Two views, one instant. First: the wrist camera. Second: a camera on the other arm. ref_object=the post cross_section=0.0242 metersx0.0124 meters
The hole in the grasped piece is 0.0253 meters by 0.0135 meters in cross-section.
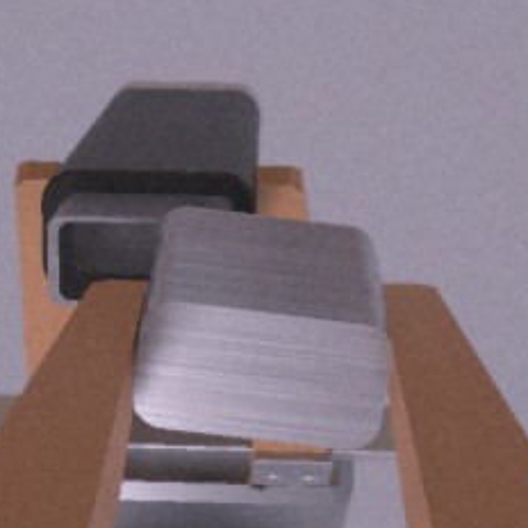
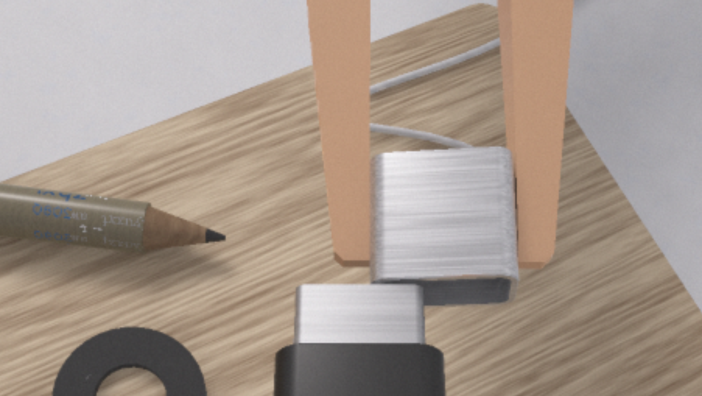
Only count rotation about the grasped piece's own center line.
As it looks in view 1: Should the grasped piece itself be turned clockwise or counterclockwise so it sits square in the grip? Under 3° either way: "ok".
Counterclockwise

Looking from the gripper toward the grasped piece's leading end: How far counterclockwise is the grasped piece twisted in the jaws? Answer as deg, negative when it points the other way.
-7

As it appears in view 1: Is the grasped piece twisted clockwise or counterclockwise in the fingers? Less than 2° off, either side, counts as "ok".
Clockwise
